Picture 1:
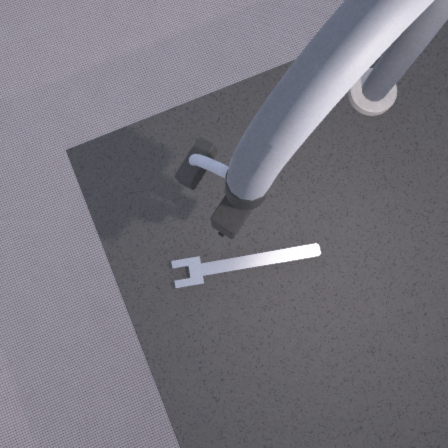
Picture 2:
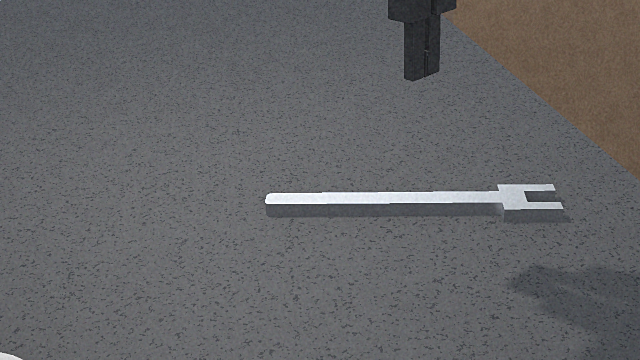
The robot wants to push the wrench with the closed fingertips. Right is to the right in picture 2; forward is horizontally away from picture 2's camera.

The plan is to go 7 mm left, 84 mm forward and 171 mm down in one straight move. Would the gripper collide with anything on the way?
Yes.
